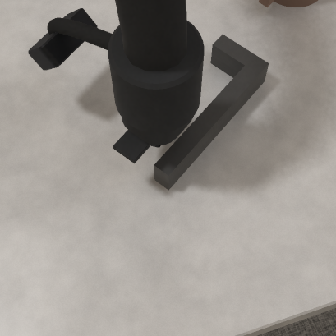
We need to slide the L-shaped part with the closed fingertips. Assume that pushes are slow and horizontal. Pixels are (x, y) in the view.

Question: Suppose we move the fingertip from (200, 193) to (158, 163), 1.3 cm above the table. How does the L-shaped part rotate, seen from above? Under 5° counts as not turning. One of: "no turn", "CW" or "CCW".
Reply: CW
